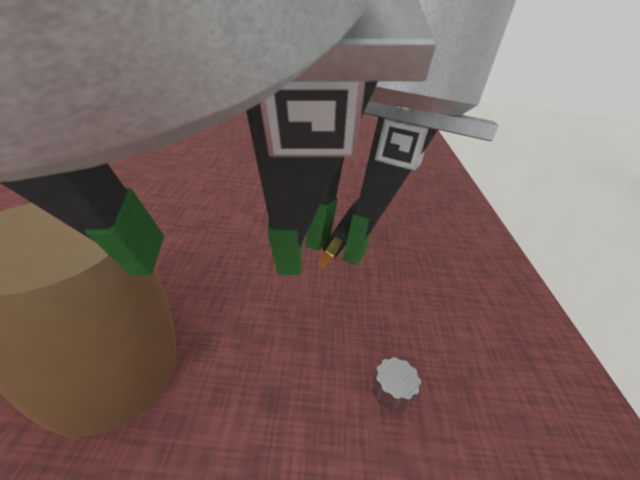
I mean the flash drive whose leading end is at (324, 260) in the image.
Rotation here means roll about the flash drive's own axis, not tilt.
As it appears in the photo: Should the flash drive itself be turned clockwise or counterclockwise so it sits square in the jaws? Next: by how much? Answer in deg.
21° counterclockwise
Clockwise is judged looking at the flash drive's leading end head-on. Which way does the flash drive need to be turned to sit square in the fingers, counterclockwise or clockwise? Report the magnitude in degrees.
21° counterclockwise
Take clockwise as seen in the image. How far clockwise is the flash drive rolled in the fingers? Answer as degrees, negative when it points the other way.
21
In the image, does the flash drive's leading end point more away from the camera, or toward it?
toward
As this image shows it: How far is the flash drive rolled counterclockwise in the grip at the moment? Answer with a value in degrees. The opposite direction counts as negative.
-21
